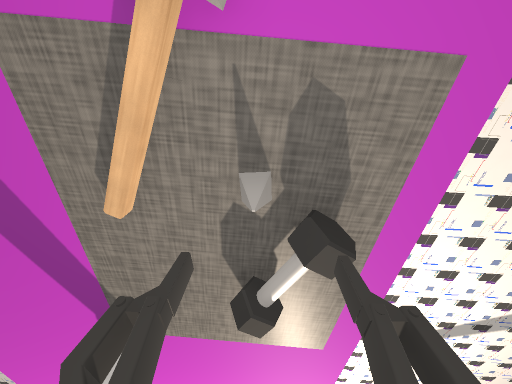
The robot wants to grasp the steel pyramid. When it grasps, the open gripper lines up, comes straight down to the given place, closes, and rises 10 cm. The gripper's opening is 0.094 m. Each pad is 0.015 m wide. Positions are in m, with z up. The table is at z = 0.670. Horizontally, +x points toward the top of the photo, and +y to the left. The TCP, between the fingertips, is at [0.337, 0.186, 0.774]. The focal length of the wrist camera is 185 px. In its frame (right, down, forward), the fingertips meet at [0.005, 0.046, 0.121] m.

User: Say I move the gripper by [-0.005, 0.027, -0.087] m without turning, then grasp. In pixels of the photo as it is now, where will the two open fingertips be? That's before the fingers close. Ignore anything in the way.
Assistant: [196, 201] and [282, 202]

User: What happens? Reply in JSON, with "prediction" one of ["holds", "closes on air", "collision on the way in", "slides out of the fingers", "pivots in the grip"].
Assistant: {"prediction": "holds"}

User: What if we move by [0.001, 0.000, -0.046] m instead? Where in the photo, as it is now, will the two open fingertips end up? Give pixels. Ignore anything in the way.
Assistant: [210, 219] and [317, 220]

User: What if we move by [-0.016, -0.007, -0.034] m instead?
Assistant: [216, 243] and [326, 245]

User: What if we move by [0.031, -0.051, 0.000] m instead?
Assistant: [270, 224] and [439, 227]

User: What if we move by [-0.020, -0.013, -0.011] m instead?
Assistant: [218, 268] and [343, 272]

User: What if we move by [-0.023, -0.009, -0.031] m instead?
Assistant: [219, 252] and [328, 254]

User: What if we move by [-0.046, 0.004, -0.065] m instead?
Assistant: [215, 244] and [302, 246]

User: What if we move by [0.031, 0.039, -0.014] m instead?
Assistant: [133, 208] and [275, 210]

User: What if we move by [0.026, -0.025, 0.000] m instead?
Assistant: [226, 230] and [388, 233]
